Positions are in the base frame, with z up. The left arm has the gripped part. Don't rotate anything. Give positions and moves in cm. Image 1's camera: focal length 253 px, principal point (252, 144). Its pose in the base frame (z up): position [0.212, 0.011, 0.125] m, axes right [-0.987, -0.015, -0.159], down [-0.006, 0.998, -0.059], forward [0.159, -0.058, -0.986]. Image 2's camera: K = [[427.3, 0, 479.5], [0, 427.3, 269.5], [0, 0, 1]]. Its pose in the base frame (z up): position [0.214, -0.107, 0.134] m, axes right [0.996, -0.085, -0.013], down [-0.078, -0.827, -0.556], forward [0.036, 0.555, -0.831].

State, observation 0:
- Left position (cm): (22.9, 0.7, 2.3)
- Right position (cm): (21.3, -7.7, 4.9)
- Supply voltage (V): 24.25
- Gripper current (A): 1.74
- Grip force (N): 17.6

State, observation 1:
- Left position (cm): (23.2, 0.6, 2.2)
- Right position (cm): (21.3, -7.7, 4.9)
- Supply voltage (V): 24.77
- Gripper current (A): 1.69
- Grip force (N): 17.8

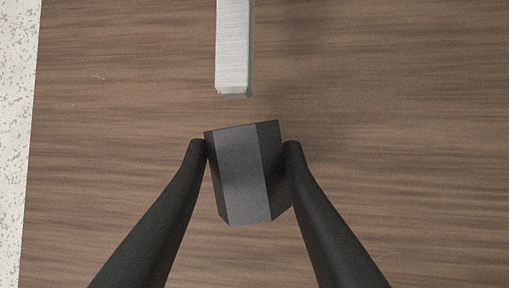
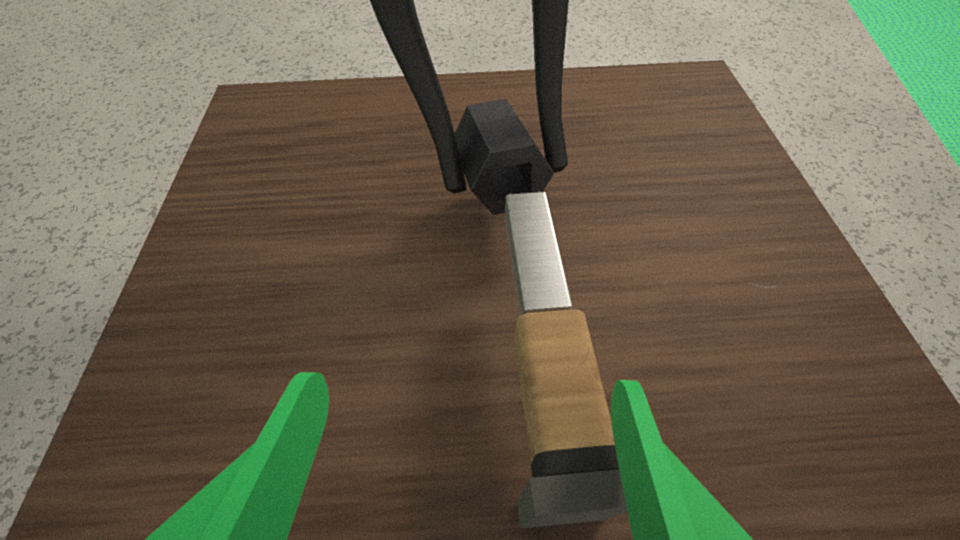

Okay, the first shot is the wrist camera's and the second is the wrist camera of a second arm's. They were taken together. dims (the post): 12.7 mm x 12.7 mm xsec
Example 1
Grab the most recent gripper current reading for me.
1.69 A
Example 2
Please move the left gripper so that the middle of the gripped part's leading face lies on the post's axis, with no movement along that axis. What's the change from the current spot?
(0.2, 0.0, 0.1)
